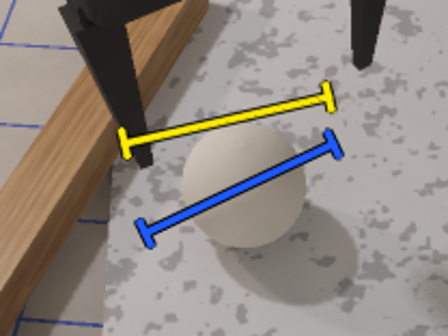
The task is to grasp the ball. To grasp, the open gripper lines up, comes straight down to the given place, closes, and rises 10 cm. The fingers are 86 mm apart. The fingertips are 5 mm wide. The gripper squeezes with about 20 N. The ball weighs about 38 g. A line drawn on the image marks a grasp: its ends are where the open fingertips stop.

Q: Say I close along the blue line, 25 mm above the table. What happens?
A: It's held firmly, and lifts cleanly.
